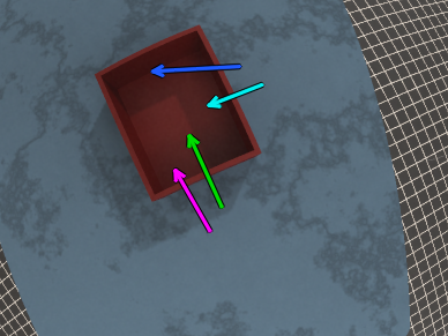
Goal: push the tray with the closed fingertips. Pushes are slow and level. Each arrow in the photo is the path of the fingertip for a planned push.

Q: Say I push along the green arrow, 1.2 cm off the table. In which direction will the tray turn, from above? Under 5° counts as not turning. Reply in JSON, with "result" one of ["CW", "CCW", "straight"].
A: {"result": "straight"}
